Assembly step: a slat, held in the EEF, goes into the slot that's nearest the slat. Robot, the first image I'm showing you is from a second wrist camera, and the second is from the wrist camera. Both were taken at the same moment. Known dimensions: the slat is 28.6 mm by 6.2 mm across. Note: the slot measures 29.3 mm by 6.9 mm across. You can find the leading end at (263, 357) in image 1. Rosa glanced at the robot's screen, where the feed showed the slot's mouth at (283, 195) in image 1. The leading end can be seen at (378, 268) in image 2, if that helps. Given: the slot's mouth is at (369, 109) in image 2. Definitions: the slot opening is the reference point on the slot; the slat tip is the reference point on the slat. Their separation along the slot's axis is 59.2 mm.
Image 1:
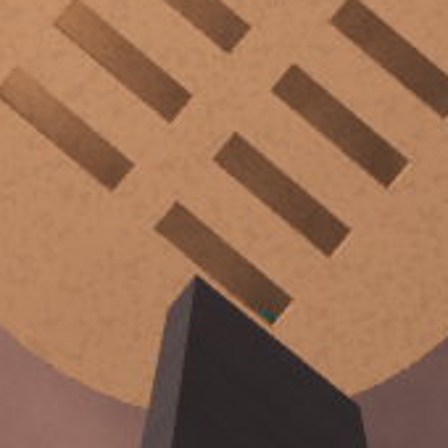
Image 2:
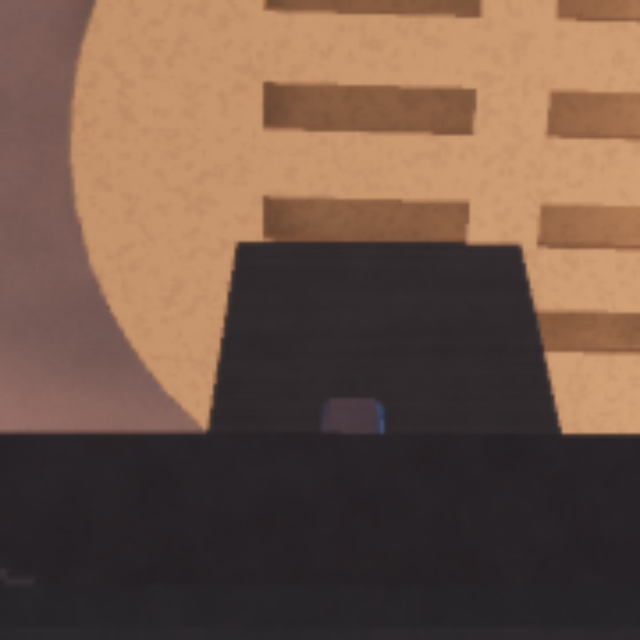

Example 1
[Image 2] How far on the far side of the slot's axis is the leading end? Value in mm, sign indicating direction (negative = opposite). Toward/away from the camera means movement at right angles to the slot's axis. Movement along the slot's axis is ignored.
-4.0
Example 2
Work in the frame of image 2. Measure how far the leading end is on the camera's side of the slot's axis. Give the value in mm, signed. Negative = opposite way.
4.0
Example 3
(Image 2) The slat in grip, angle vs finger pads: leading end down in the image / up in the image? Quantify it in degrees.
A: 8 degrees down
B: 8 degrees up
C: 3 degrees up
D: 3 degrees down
C
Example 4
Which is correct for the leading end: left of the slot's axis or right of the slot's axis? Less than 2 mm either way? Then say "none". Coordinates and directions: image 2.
none
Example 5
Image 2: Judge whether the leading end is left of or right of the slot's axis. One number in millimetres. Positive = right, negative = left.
0.5
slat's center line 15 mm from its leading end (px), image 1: (264, 410)
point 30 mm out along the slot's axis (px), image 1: (283, 255)
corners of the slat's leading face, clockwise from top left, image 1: (196, 273), (359, 405), (331, 441), (167, 309)
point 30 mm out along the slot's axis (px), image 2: (371, 193)
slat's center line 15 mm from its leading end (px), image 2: (380, 343)
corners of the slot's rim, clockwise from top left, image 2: (263, 82), (477, 88), (474, 135), (262, 129)
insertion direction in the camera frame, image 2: [-0.01, -0.40, 0.92]
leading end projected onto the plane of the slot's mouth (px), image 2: (372, 81)
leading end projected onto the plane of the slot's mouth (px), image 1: (268, 210)
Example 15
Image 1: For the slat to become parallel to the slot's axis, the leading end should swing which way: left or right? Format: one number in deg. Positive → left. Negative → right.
-1
